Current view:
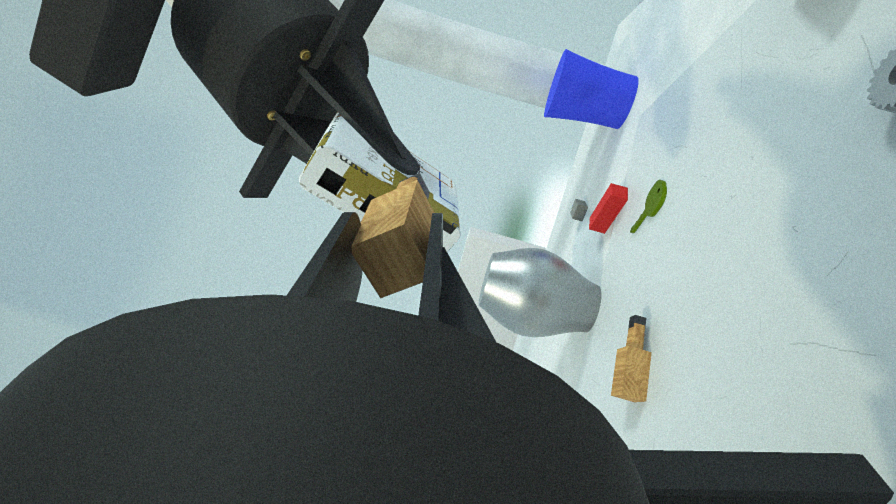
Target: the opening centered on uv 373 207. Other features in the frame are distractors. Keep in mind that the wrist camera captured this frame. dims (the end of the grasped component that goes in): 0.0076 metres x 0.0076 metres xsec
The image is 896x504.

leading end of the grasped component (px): (414, 186)
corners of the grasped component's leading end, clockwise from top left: (399, 181), (419, 172), (429, 191), (410, 200)
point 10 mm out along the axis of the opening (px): (370, 219)
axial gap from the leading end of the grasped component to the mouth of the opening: 23.6 mm
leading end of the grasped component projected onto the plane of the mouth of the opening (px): (416, 159)
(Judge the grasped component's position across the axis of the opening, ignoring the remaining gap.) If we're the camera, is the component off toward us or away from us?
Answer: toward us
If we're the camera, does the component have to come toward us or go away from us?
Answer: away from us
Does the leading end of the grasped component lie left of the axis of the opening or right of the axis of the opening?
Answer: right
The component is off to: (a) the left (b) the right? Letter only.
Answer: b
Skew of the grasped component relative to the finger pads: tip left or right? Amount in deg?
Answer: 1 deg right
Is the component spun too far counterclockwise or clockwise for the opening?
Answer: Clockwise
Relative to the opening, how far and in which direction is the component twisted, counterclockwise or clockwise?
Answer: It's twisted 28° clockwise.
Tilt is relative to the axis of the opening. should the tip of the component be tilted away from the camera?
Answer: no
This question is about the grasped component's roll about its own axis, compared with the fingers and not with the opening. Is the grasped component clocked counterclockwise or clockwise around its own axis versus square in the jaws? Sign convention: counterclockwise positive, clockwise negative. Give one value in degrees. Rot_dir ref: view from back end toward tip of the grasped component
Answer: 25
